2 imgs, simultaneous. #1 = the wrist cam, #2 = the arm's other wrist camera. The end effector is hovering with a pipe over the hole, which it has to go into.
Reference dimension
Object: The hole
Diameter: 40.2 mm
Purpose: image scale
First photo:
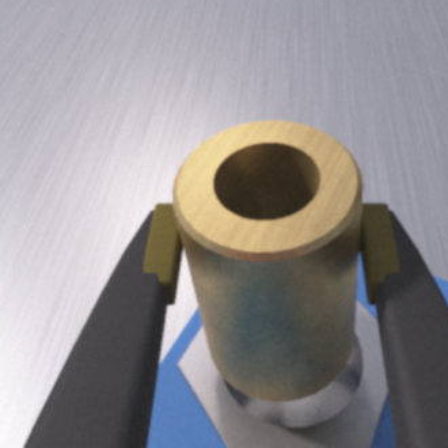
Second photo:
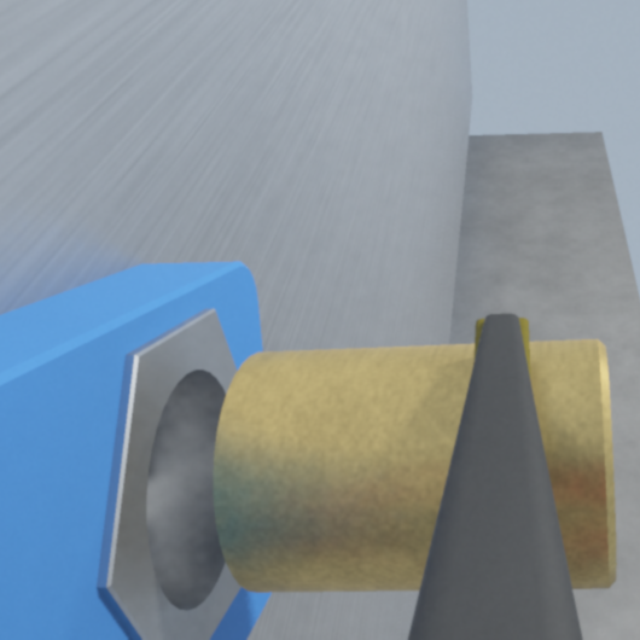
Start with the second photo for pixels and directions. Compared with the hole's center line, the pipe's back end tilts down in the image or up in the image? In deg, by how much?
0 degrees
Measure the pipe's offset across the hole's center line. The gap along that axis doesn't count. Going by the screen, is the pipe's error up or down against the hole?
The error is up on the screen.
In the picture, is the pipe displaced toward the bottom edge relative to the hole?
No
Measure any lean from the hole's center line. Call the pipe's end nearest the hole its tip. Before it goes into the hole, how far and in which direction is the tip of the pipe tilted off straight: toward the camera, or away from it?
4° away from the camera
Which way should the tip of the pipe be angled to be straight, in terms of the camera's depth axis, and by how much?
Toward the camera, 4°
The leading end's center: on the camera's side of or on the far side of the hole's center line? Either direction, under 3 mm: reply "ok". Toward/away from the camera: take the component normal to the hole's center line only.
ok
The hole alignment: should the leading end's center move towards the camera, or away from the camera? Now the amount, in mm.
1.9 mm away
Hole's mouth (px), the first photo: [291, 355]
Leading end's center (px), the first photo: [280, 328]
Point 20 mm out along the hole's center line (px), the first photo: [293, 313]
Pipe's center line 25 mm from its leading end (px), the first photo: [275, 273]
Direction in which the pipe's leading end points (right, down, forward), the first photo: [0.06, 0.76, 0.65]
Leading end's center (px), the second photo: [265, 468]
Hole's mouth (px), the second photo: [199, 486]
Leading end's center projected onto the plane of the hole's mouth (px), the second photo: [195, 470]
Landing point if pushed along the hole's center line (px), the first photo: [280, 352]
